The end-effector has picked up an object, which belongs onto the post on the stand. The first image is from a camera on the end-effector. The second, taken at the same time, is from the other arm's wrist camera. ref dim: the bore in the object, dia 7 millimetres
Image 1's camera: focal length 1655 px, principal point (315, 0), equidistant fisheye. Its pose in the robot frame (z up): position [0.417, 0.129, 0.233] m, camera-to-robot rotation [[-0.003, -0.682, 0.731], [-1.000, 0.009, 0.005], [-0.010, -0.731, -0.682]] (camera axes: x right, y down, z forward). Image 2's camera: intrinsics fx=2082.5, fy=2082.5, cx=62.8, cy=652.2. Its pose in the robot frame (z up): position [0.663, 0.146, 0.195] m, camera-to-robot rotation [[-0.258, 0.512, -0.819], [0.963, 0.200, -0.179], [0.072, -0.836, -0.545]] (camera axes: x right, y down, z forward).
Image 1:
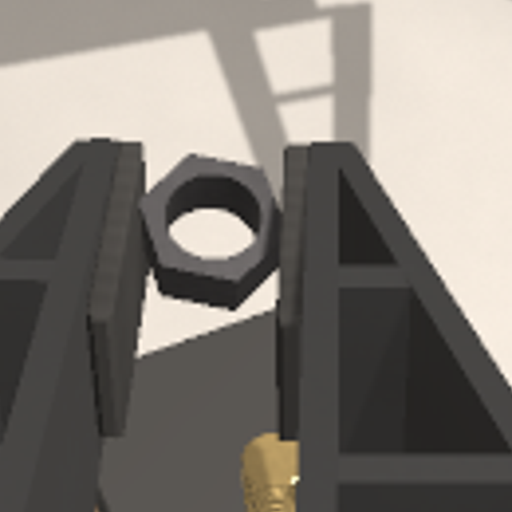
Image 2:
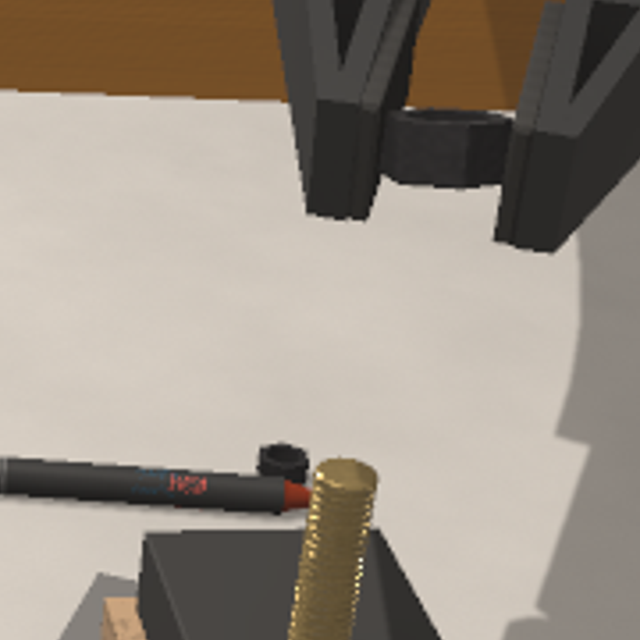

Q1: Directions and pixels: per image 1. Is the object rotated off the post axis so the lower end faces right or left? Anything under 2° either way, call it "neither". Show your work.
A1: Lower end at (210, 249)
10 mm back along its center line: (216, 181)
If it were straight, that would be at (202, 160)
The difference has a component of 13.2 px right
At about 14.3 px/mm, that's 13.2 / 14.3 = 0.9 mm
Its back end leans asin(0.9 / 10) = 5° that way, so its lower end points left
Final answer: left

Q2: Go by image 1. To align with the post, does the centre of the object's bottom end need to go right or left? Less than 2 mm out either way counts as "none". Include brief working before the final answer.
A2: Lower end at (210, 249), post at (274, 459)
Gap along the axis ≈ 28.7 mm
Pushed straight on, it lands at (229, 449)
Its miss has a component of 44.6 px left
Scale that way ≈ 11.38 px/mm
Offset = 44.6 / 11.38 = 3.9 mm
Final answer: right

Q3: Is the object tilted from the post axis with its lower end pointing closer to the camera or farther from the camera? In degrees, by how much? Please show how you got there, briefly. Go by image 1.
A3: Lower end at (210, 249)
10 mm back along its center line: (216, 181)
If it were straight, that would be at (202, 160)
The difference has a component of 19.6 px closer to the camera
At about 10.75 px/mm, that's 19.6 / 10.75 = 1.8 mm
Its back end leans asin(1.8 / 10) = 10° that way, so its lower end points farther from the camera
Final answer: farther, 10°
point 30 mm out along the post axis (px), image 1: (263, 248)
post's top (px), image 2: (347, 471)
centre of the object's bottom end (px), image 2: (444, 179)
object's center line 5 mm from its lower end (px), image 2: (449, 117)
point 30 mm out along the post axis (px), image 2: (399, 152)
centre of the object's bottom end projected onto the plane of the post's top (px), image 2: (389, 484)

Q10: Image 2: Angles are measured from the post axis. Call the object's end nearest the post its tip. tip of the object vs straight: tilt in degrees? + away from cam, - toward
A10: -10°

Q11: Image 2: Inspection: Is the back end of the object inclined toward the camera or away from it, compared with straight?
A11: The back end is inclined 10° away from the camera.
